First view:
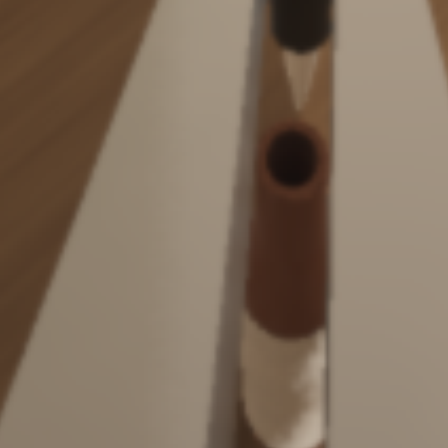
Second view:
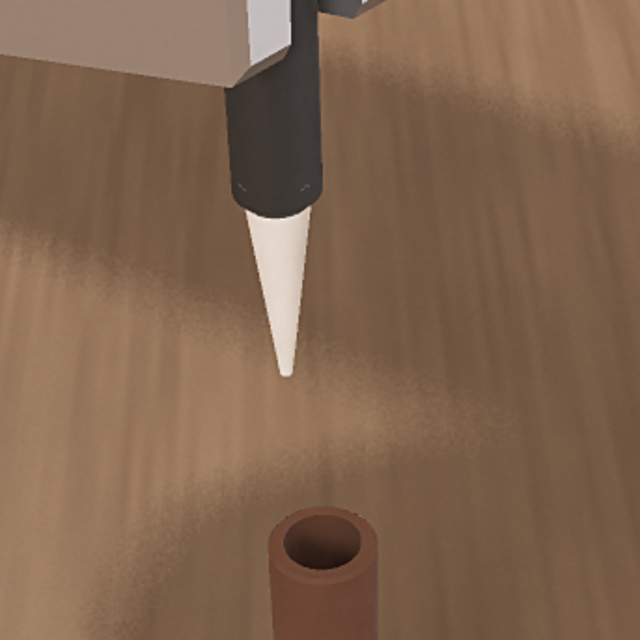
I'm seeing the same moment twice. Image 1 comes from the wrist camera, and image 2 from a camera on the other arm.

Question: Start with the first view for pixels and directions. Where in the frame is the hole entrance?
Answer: [292, 158]
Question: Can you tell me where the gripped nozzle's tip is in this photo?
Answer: [299, 105]
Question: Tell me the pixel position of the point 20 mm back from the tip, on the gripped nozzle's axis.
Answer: [300, 18]
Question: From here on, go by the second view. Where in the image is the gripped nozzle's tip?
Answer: [286, 372]
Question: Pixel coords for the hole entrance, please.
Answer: [322, 541]
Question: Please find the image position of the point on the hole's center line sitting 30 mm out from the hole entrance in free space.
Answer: [313, 287]
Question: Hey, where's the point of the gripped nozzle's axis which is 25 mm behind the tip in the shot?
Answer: [273, 124]
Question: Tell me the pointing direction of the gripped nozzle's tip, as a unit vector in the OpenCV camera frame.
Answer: [0.07, 0.70, 0.72]
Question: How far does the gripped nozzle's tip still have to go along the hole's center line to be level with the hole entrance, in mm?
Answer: 20.0 mm
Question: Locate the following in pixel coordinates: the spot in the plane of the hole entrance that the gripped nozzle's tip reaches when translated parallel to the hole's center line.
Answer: [294, 534]
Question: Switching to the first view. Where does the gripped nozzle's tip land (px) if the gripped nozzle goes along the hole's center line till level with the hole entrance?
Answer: [298, 180]
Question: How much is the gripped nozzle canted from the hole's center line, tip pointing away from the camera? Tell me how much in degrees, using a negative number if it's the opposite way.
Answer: 0
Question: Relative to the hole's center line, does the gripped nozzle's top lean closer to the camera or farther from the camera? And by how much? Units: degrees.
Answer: 0°
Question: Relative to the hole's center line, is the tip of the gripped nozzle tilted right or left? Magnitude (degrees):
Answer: 0°
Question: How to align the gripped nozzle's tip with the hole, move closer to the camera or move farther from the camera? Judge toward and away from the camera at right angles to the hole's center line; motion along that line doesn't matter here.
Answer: Farther
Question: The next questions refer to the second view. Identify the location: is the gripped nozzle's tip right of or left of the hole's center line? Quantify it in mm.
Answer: Left, 2.6 mm
